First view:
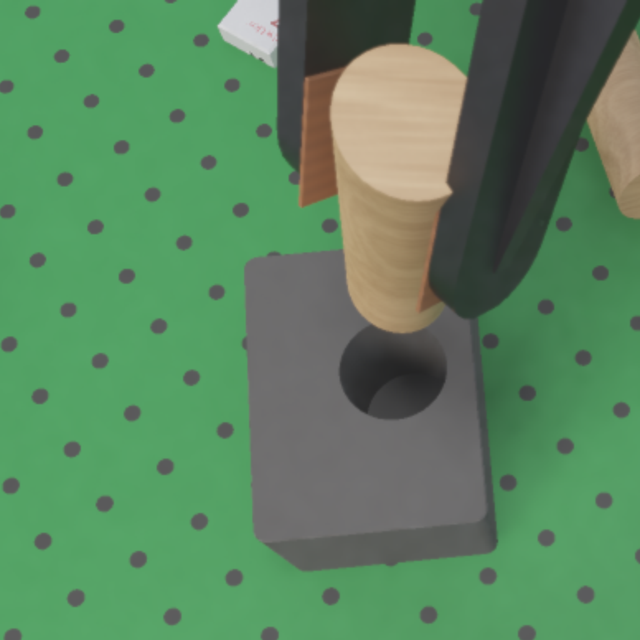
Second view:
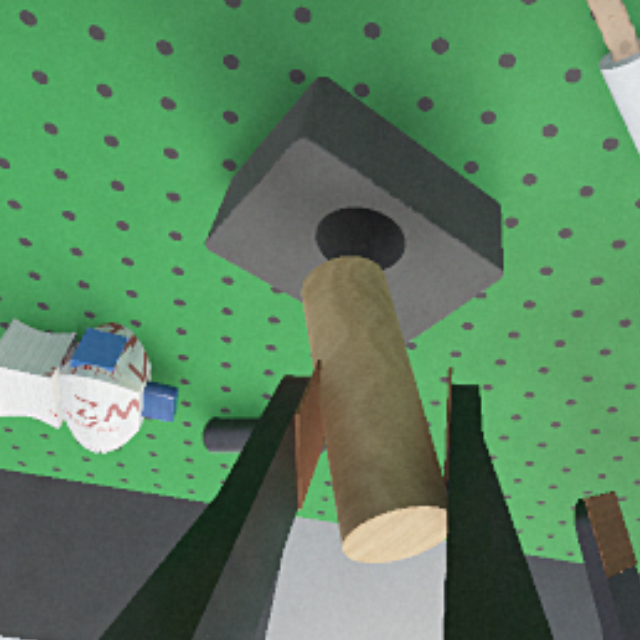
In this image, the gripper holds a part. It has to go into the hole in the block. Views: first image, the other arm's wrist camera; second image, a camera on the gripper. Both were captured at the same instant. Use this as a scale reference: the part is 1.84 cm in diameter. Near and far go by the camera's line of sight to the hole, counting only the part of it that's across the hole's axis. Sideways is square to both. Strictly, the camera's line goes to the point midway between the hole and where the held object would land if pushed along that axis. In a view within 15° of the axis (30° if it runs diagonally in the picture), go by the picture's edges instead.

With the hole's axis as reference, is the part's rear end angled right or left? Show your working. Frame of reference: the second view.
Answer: Tip at (344, 287)
50 mm back along its center line: (393, 507)
If it were straight, that would be at (299, 515)
The difference has a component of 90.5 px right
At about 6.15 px/mm, that's 90.5 / 6.15 = 14.7 mm
Its rear end leans asin(14.7 / 50) = 17° that way, so its tip points left
Answer: right
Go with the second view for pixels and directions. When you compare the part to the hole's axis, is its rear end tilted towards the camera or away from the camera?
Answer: towards
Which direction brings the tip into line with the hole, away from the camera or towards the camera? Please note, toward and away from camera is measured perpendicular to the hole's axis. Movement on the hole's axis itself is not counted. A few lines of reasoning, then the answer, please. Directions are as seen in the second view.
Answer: The second view: tip at (344, 287), hole at (360, 241)
The first view: tip at (398, 282), hole at (393, 369)
Let g be the gap along the axis, d the offset away from the second view's camera, and s the offset to the right in the second view
s ≈ -1.7 mm
In the second view it looks 10.4 mm out along the axis: 0.7 g + 0.71 d + 0.01 s = 10.4
In the first view it looks 7.3 mm across the axis (right is positive): -0.98 d + 0.18 s = 7.3
Solving: g = 22.8 mm, d = -7.8 mm
Answer: away
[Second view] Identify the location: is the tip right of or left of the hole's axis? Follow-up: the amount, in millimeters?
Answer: left, 1.7 mm
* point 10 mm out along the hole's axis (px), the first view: (382, 345)
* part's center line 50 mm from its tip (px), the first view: (408, 143)
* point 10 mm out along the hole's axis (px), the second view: (355, 270)
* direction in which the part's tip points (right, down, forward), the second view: [-0.23, -0.67, 0.71]
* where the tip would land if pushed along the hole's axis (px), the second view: (358, 217)
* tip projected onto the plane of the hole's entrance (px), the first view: (420, 343)
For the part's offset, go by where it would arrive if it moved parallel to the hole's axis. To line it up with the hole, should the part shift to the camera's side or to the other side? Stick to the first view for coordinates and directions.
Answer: the camera's side
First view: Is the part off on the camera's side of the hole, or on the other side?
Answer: the other side
